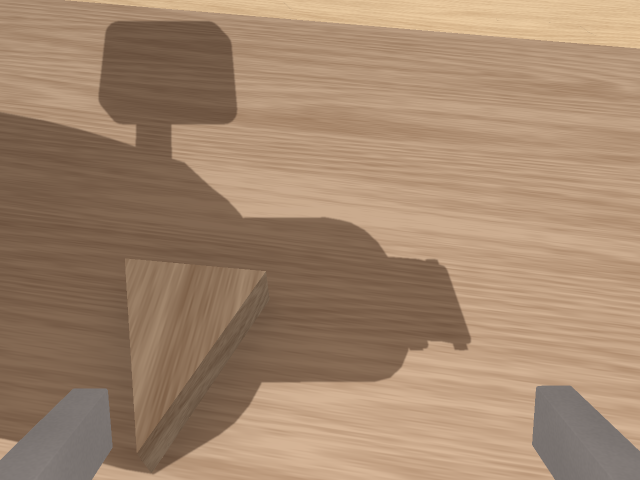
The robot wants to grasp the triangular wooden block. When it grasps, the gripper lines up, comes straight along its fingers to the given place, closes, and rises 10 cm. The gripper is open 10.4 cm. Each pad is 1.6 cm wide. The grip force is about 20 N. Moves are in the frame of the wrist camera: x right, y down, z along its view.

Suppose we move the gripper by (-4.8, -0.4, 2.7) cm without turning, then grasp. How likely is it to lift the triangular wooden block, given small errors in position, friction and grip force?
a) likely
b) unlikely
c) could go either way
b

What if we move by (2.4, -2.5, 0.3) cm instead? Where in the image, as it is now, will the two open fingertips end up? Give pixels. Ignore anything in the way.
(209, 313) and (623, 311)

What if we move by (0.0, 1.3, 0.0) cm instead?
(110, 470) and (533, 467)

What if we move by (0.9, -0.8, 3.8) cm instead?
(181, 356) and (517, 354)

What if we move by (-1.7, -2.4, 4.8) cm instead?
(110, 300) and (428, 298)

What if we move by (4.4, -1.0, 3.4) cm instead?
(296, 353) and (639, 351)

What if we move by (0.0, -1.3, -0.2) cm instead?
(107, 368) and (537, 365)

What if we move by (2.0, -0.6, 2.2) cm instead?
(207, 375) and (576, 373)

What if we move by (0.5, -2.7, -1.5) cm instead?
(106, 318) and (580, 315)
